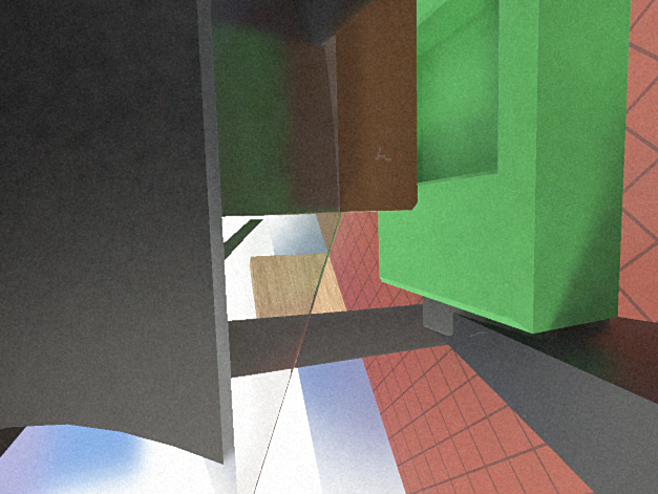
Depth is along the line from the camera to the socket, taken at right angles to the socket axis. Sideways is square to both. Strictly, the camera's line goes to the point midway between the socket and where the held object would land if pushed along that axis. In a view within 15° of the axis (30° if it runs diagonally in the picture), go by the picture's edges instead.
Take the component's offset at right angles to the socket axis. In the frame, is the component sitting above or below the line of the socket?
Below

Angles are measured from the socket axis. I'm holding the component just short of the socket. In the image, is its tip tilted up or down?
Down

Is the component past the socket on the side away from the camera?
No

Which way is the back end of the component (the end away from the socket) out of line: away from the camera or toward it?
Toward it

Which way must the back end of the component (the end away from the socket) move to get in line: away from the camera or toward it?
Away from the camera
